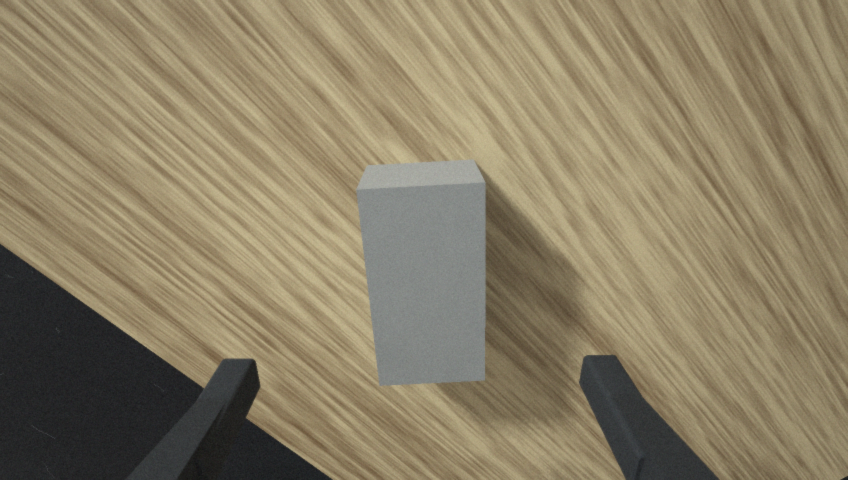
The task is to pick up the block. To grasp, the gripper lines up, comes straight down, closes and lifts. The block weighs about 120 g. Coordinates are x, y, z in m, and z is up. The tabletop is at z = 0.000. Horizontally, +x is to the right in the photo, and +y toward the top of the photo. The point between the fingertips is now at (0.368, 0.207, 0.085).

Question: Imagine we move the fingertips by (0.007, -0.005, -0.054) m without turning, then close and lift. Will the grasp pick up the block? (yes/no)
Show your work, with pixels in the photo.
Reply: Open fingertips: (325, 290) and (550, 288)
Their height above the table: 0.031 m
Way in: clear.
The fingers overlap it by 0.004 m from their tips.
Width at the pads: 0.044 m
Once gripped, the pads press on it head-on.
Weight: about 120 g
Center of mass: (426, 273), 0.001 m horizontally from the middle of where it's gripped
The pads can hold that.
Answer: yes

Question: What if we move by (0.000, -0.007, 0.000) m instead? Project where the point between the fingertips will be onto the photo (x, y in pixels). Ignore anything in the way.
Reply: (420, 390)

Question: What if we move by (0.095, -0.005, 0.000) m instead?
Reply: (758, 381)

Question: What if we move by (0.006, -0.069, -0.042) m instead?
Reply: (434, 434)

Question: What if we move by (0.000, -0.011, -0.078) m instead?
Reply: (419, 274)

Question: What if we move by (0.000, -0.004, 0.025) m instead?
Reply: (420, 459)

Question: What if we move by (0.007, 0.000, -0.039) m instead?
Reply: (439, 297)

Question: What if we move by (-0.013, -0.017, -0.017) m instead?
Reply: (379, 378)
